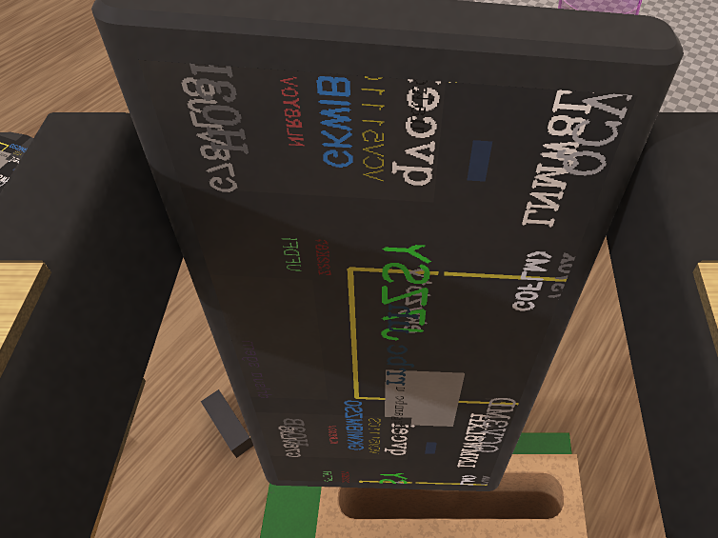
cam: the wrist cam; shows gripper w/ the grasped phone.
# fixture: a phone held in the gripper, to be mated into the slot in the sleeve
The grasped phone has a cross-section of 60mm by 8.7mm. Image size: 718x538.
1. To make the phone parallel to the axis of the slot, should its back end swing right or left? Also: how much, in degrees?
5.3° left

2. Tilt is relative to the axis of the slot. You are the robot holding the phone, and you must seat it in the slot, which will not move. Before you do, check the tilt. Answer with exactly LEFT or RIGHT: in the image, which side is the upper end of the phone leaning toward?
RIGHT

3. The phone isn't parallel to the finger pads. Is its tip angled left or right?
Left

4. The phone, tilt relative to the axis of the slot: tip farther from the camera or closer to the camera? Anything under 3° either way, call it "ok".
ok

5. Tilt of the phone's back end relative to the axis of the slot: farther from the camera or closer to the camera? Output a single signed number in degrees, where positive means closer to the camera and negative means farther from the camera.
-1.0
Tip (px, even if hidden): (384, 472)
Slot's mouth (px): (451, 495)
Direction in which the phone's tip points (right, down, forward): [-0.09, 0.66, 0.74]
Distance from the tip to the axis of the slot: 17.2 mm
